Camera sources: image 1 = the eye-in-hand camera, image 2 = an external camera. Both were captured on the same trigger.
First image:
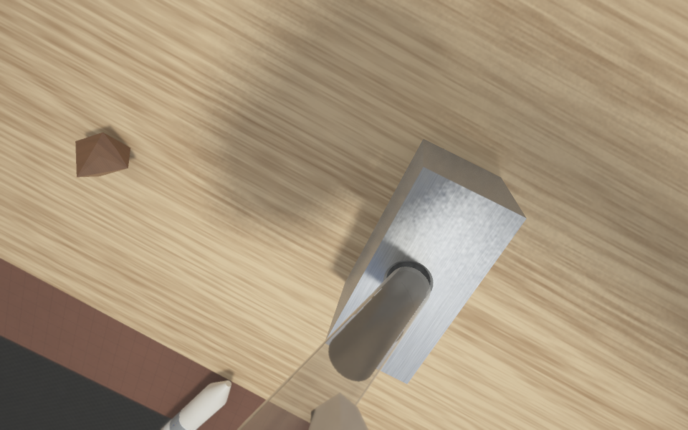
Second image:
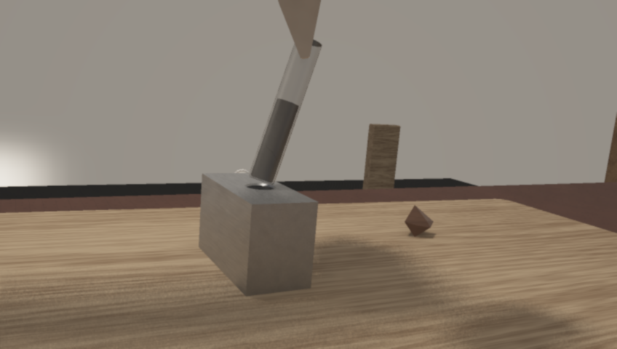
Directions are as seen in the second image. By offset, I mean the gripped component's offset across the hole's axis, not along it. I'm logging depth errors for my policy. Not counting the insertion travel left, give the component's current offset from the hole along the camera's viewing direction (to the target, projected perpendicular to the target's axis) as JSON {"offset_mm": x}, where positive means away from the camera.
{"offset_mm": -0.9}
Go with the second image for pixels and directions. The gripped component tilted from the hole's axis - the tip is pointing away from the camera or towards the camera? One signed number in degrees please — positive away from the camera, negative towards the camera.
-9
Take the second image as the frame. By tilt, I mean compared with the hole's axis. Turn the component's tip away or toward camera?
away
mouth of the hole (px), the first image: (408, 282)
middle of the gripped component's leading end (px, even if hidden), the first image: (409, 286)
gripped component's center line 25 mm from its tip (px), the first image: (384, 317)
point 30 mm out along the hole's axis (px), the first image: (404, 331)
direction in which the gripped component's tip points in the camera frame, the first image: [0.46, -0.24, 0.86]
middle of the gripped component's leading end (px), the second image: (260, 180)
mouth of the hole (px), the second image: (260, 186)
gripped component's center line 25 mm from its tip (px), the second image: (274, 141)
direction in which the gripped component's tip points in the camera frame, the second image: [-0.33, 0.94, -0.02]
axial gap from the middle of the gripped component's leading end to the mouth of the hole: 3.8 mm
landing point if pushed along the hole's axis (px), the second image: (260, 186)
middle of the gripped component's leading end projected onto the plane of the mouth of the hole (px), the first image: (410, 281)
